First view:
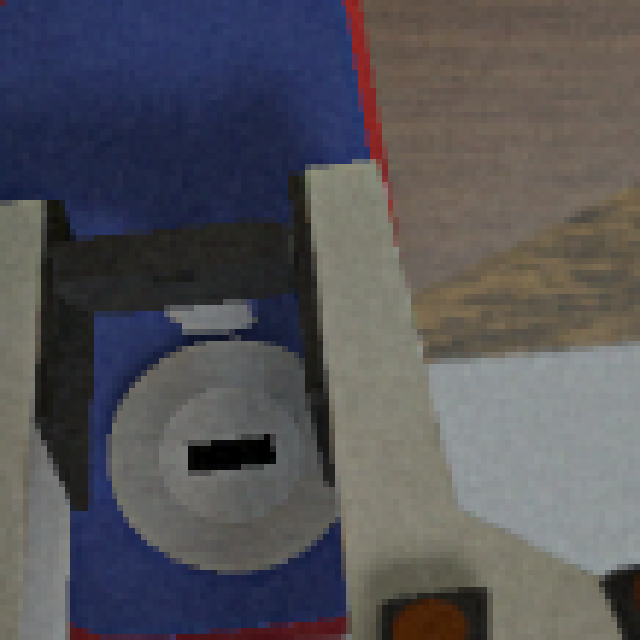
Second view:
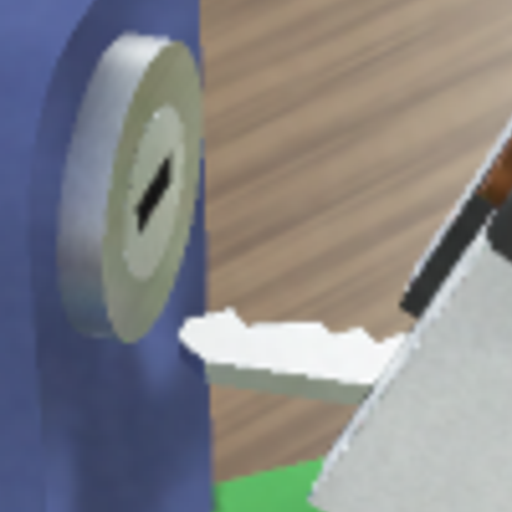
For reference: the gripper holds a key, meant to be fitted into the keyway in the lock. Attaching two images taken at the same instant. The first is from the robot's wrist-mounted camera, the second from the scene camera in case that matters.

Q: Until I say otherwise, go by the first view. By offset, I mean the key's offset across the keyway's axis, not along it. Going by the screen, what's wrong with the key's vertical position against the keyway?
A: It's high
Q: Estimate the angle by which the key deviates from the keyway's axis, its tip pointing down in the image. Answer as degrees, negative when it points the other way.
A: -2
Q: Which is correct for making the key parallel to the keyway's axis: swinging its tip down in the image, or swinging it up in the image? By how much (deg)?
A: 2° down
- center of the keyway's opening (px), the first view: x=231, y=454
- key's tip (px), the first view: x=219, y=320
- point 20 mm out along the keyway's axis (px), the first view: x=210, y=431
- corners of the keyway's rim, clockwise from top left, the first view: x=186, y=444, x=272, y=434, x=276, y=464, x=189, y=473
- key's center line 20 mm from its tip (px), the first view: x=193, y=288
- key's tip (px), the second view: x=183, y=339
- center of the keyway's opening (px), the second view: x=154, y=192
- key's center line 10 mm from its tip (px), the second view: x=305, y=357
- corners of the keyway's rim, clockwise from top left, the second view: x=170, y=148, x=172, y=180, x=137, y=237, x=135, y=205
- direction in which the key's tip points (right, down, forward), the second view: [-0.97, -0.16, 0.21]
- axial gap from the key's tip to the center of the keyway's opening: 2.2 mm
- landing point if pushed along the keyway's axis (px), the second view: x=157, y=334
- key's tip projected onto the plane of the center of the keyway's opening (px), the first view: x=221, y=324
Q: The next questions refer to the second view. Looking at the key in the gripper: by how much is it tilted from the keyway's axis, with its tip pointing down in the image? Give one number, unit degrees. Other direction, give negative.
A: 2
